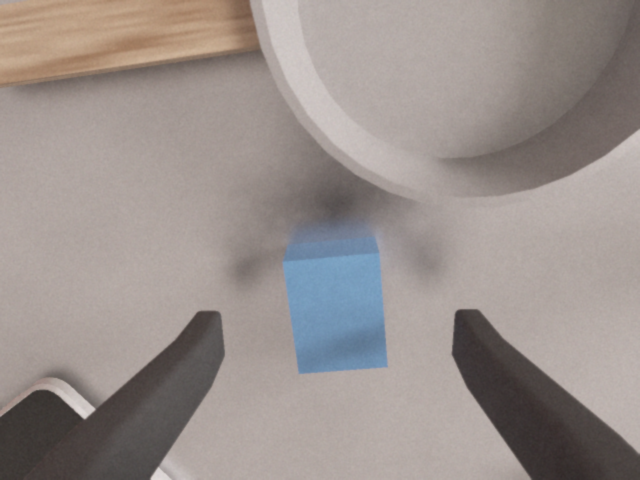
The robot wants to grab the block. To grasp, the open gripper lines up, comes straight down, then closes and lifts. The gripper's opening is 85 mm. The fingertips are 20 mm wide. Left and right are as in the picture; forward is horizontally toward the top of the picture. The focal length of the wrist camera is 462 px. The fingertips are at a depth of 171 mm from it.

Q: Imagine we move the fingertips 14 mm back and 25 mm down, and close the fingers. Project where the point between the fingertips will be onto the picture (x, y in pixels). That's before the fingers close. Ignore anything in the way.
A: [337, 333]

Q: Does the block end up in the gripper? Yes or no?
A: Yes
